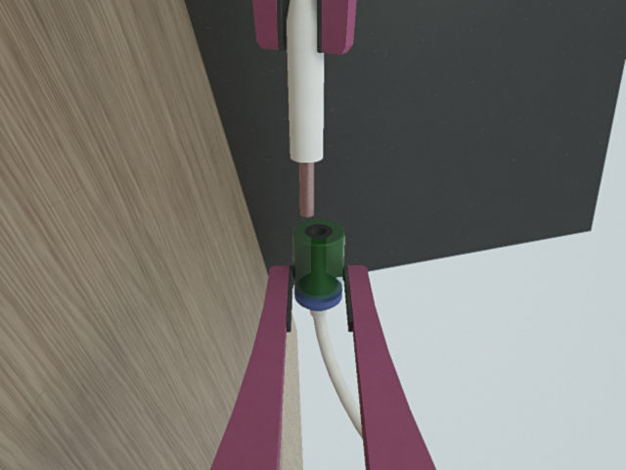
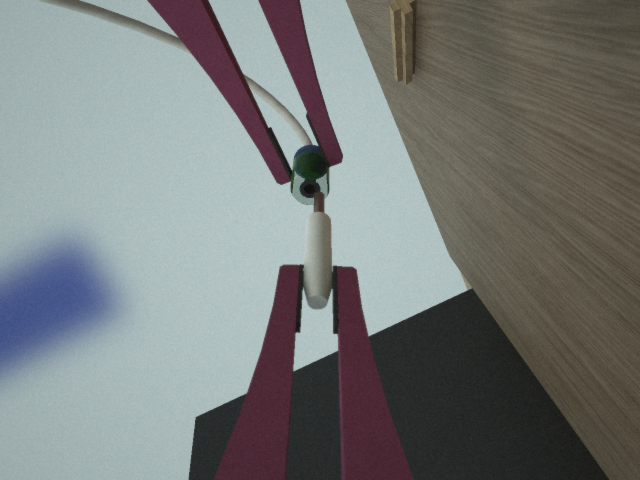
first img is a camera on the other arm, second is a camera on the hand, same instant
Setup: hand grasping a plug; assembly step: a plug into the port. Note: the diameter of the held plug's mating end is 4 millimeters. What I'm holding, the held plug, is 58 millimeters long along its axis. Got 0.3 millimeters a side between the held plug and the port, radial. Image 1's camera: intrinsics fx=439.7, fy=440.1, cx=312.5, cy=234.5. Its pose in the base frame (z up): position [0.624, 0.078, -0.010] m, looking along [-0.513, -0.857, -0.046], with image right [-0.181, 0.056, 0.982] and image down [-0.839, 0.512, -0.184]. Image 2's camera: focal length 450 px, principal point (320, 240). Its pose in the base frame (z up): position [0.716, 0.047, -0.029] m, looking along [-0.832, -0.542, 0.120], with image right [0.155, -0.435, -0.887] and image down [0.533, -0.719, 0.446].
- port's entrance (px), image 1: (318, 231)
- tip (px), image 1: (307, 215)
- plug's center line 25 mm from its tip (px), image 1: (306, 131)
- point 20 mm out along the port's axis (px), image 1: (319, 166)
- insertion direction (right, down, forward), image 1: [0.00, 0.86, 0.51]
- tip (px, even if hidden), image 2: (319, 195)
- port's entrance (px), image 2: (309, 189)
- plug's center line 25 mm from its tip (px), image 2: (318, 233)
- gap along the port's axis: 4 mm
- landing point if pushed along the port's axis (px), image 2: (319, 189)
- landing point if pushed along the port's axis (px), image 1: (307, 228)

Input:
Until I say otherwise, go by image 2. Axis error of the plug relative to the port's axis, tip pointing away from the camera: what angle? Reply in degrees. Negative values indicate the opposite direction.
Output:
0

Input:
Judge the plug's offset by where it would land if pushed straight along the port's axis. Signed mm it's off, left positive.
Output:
-4 mm

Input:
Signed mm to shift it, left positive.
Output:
4 mm
